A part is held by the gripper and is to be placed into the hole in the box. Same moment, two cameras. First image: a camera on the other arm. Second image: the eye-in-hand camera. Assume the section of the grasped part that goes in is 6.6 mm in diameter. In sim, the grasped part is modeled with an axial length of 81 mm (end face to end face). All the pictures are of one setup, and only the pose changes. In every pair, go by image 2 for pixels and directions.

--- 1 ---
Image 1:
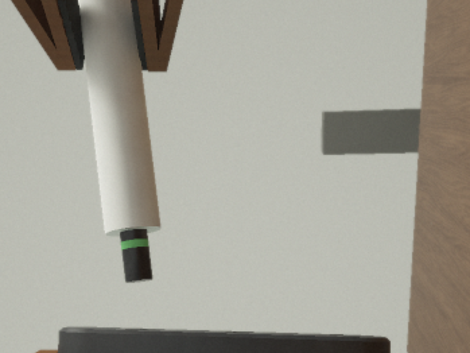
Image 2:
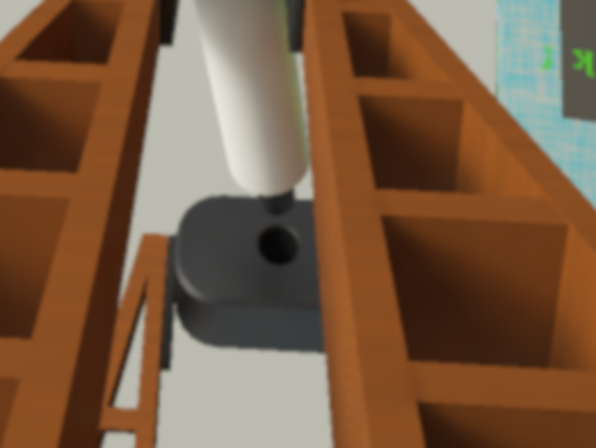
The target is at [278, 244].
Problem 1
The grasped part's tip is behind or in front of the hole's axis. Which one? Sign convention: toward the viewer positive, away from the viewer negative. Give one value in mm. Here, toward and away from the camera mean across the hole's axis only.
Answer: -1.8

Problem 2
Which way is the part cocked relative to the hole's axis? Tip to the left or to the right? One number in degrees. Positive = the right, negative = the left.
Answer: 9

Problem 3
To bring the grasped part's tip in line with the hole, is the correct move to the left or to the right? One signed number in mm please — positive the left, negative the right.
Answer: -1.1

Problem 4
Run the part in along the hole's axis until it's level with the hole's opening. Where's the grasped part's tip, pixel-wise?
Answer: [273, 234]

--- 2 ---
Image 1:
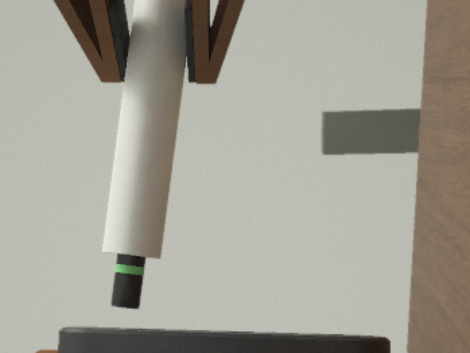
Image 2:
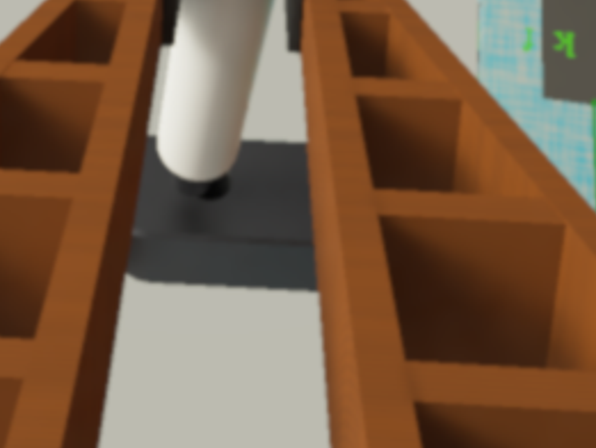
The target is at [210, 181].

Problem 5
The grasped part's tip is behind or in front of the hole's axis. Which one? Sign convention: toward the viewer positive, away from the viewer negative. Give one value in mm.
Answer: 2.8

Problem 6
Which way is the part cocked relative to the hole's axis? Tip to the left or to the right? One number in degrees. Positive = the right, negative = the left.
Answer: -6

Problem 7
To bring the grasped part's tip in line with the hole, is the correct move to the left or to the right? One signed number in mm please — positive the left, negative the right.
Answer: -3.4

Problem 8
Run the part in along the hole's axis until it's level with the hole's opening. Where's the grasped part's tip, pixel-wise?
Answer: [190, 195]

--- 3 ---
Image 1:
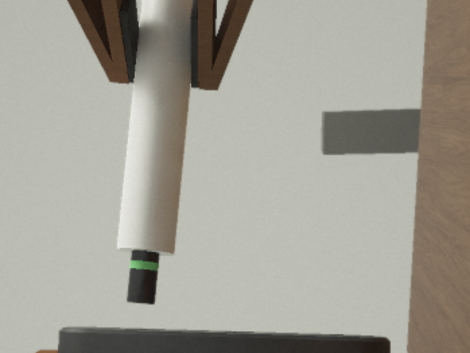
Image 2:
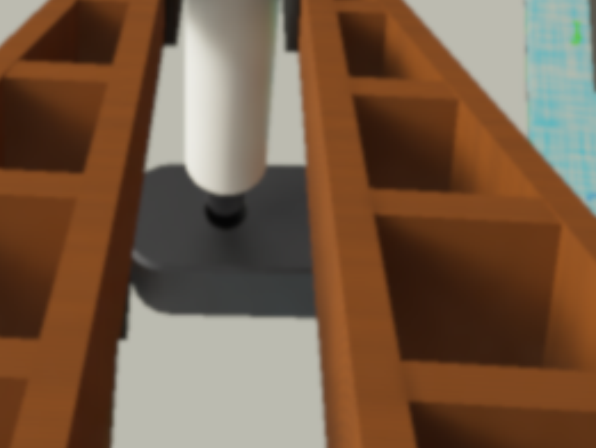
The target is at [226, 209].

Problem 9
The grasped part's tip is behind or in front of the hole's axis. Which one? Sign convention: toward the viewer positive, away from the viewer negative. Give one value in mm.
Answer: 1.3

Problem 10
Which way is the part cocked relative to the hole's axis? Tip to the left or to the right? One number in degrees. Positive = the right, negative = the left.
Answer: -4

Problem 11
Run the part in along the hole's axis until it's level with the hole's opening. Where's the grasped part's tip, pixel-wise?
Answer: [226, 216]

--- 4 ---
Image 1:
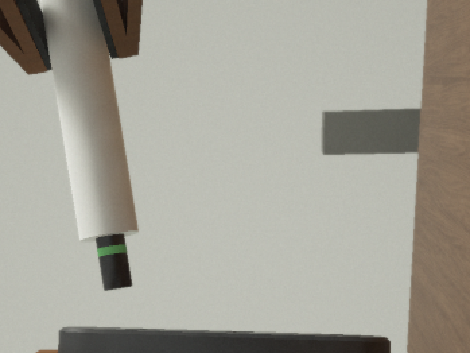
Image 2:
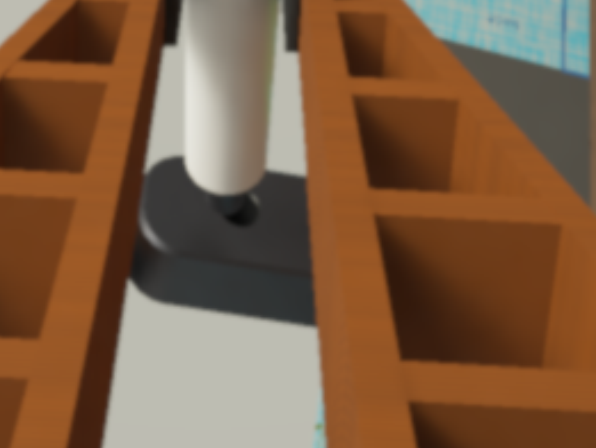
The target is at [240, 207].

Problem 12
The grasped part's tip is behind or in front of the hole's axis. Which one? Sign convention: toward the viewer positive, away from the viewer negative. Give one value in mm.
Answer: 6.0

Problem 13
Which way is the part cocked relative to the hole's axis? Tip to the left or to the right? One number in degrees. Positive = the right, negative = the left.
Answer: 10

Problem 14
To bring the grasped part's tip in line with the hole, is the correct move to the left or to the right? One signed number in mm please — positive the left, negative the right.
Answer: -3.0

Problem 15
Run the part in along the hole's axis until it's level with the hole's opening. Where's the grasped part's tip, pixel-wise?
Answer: [213, 227]

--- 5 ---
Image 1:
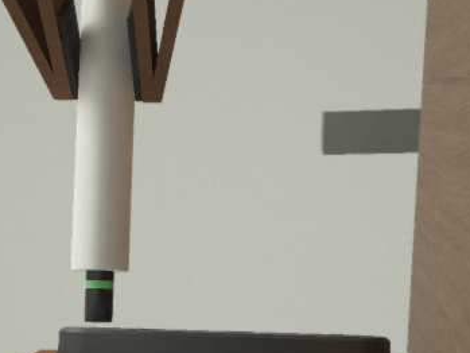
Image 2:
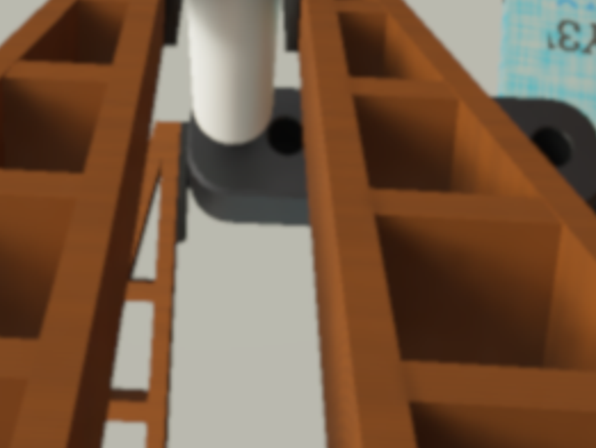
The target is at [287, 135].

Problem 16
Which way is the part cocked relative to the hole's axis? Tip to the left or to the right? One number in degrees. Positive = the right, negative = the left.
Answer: 0

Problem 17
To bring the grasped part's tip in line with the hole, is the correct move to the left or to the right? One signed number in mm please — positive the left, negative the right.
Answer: -9.8

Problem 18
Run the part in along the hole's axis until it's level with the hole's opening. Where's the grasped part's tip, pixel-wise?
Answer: [232, 134]
